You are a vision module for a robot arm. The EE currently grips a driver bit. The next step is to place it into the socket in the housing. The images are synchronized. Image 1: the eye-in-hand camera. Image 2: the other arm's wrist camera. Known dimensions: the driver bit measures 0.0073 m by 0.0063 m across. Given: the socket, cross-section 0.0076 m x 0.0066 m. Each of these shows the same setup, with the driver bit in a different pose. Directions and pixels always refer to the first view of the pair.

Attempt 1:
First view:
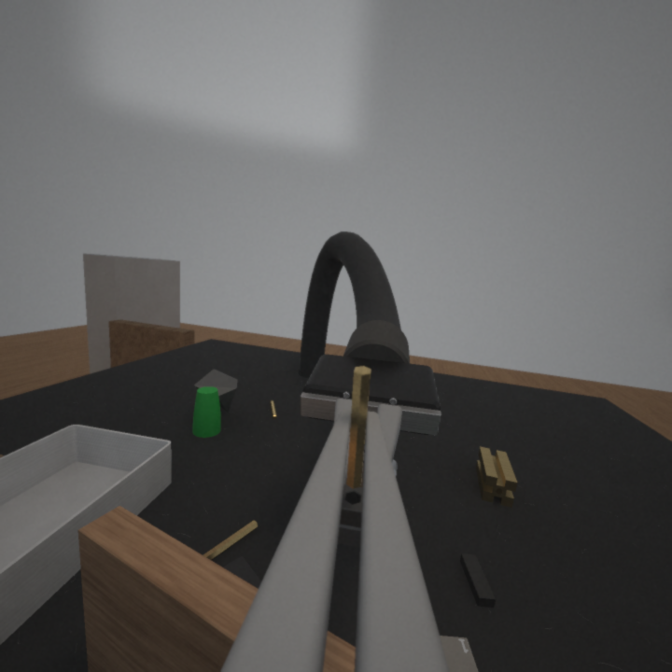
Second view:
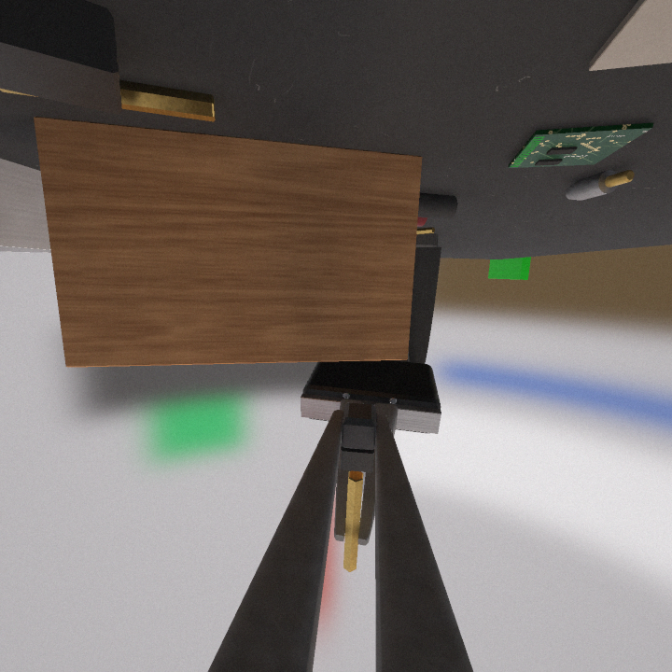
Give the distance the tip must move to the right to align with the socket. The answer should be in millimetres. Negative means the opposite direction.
+0.1

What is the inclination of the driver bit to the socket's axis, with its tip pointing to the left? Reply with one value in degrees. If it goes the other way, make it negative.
-0.2

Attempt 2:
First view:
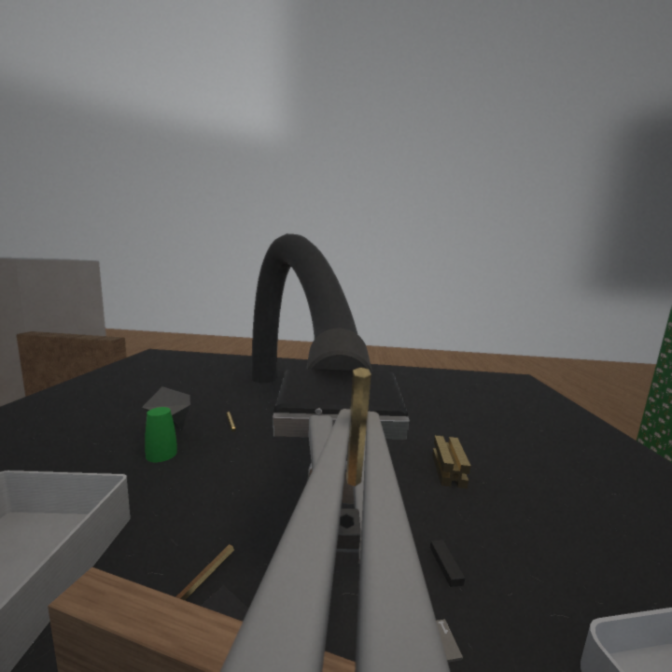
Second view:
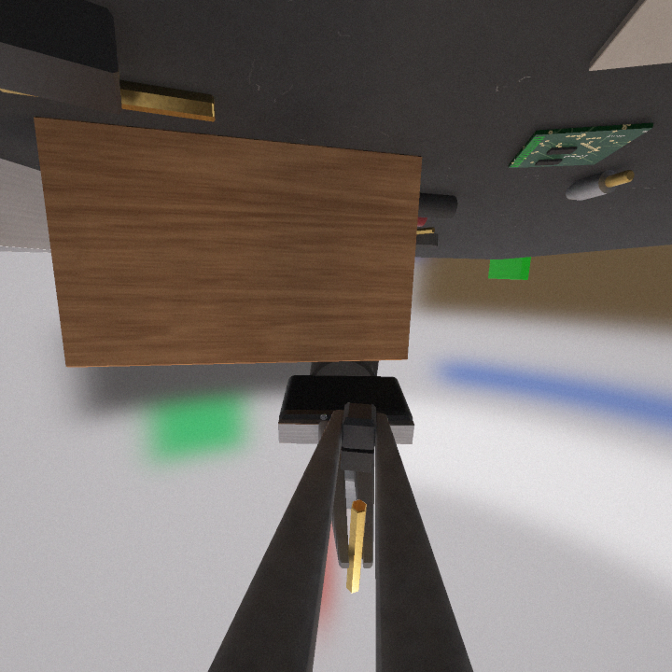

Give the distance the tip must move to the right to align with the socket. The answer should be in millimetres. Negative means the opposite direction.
-1.9

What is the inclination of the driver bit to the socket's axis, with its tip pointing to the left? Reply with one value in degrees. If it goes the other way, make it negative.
-0.1
